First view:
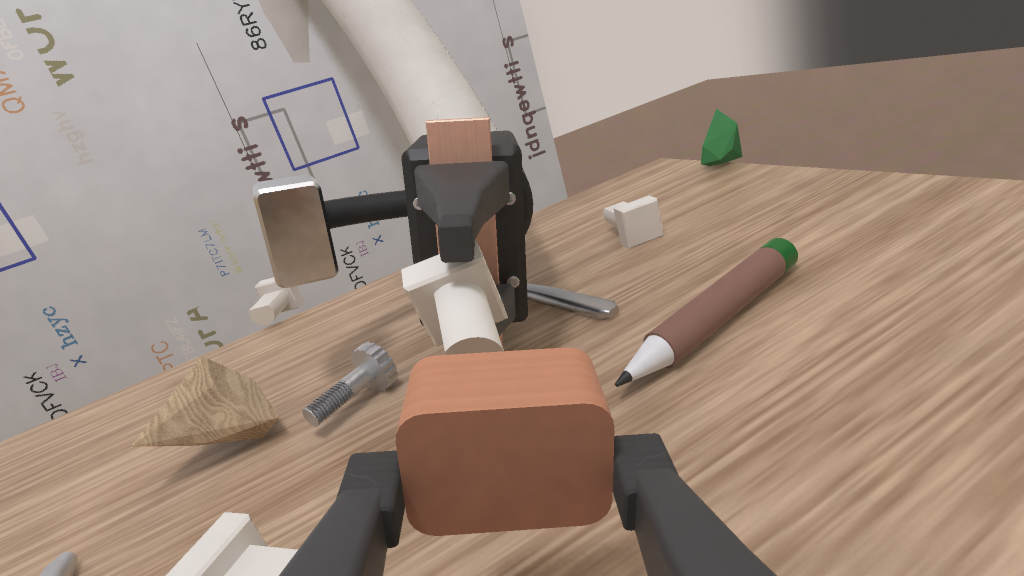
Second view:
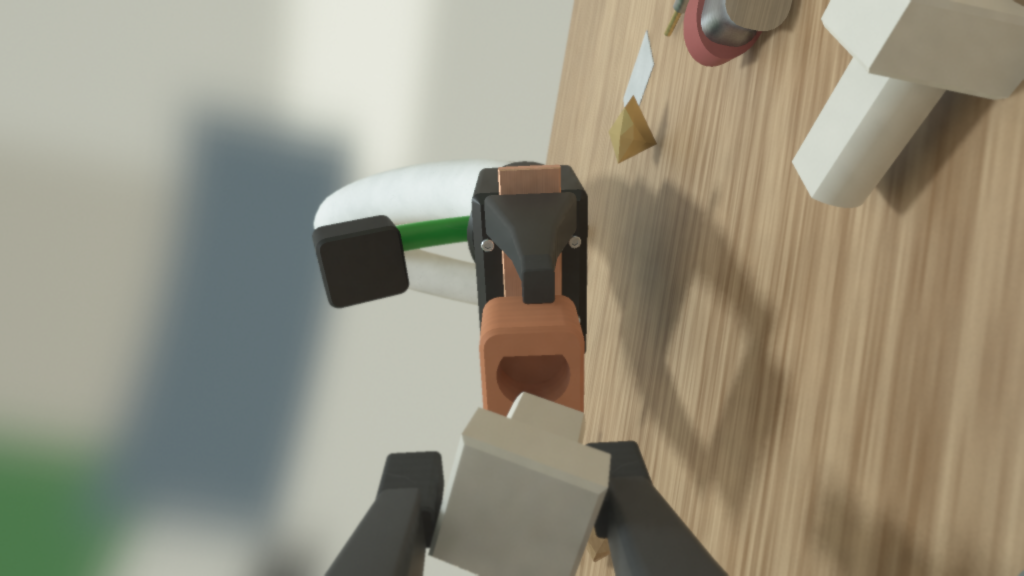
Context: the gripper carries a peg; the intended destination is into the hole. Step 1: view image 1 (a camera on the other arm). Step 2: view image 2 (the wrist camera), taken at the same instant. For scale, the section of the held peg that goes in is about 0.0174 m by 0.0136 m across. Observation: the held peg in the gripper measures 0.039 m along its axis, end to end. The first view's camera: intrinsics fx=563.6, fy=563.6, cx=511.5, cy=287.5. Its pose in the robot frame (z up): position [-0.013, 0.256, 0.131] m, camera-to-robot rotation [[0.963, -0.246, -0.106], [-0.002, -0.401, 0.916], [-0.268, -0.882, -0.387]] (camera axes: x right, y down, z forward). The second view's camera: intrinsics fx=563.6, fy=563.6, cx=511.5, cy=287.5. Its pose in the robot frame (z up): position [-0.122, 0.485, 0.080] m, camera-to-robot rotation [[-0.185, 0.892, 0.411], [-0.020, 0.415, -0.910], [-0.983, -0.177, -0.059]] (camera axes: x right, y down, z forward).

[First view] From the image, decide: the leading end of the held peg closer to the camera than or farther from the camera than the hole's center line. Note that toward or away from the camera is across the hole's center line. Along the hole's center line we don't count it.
farther
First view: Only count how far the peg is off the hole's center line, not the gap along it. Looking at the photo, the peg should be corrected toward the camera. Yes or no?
Yes
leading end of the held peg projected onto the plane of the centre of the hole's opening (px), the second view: (542, 369)
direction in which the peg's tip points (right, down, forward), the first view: [0.22, 0.54, -0.81]
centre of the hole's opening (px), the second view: (533, 375)
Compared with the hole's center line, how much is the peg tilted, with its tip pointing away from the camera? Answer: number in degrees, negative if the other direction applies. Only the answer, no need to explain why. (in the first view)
11
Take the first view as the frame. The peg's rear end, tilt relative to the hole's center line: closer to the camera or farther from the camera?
closer
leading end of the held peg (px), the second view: (547, 421)
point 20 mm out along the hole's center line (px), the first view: (479, 361)
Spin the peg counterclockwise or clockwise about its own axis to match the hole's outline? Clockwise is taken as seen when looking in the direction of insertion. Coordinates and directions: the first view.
counterclockwise
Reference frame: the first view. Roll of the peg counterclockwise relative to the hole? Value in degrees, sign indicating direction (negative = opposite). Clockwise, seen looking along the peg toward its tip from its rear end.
-17
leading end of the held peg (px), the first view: (472, 363)
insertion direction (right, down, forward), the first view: [0.05, 0.38, -0.93]
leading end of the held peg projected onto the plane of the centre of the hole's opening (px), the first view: (471, 416)
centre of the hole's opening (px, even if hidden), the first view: (478, 407)
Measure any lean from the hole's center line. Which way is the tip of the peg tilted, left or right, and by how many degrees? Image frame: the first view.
Right, 10 degrees
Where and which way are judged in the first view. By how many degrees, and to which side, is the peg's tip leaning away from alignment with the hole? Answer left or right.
10 degrees, right
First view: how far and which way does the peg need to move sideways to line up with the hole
1.7 mm right
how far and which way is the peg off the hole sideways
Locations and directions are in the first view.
1.7 mm left
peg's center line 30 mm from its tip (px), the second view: (522, 496)
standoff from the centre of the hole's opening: 23.3 mm
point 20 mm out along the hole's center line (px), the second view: (536, 420)
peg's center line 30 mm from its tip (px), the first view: (456, 299)
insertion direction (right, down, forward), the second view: [0.00, -0.37, 0.93]
